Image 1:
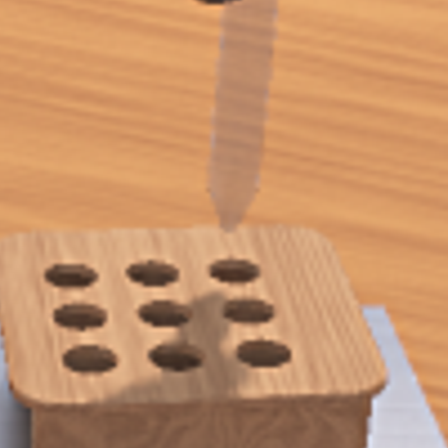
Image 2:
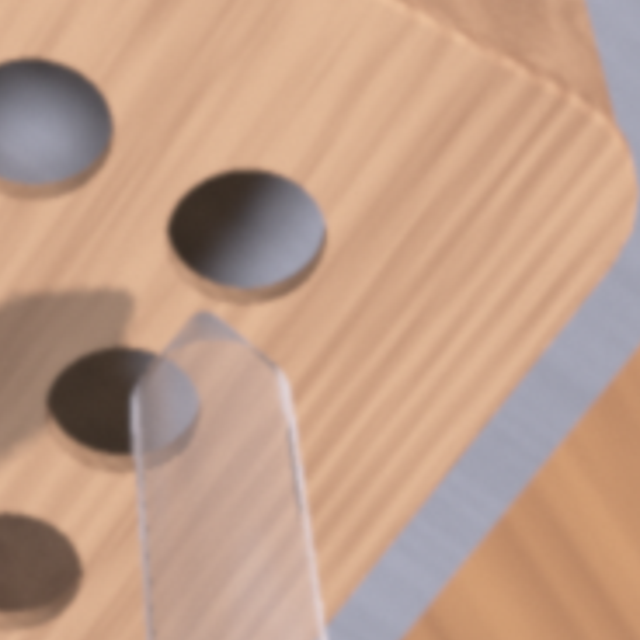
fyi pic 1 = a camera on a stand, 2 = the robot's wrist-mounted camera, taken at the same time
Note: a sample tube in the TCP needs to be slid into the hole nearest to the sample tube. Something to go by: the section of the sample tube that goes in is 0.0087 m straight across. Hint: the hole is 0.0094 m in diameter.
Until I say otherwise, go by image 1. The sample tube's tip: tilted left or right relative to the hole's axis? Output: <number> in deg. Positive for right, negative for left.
-2
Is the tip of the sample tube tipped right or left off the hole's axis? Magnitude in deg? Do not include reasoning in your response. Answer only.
2° left
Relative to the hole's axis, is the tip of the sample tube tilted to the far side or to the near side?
Near side
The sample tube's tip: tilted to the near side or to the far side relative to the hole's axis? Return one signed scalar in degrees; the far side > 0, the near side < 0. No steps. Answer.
-2
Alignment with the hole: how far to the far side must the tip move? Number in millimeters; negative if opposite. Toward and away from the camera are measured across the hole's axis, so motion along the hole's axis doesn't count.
2.2
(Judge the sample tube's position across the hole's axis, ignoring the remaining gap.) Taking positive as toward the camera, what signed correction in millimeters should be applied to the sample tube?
-2.2 mm
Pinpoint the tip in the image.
[228, 230]
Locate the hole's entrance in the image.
[234, 271]
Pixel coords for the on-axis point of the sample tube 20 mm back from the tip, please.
[239, 115]
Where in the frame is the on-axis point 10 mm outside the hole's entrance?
[238, 217]
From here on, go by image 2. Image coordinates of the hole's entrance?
[246, 237]
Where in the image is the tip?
[203, 327]
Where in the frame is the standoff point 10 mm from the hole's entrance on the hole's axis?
[250, 333]
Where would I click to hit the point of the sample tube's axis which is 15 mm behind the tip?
[220, 487]
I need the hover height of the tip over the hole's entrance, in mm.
8.4
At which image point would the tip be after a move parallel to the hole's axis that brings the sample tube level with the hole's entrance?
[201, 246]
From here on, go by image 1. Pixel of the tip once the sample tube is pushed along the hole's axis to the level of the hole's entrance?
[225, 276]
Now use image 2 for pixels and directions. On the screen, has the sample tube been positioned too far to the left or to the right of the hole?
It has been positioned too far to the left.
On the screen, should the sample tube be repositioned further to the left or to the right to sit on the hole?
It should be repositioned further to the right.
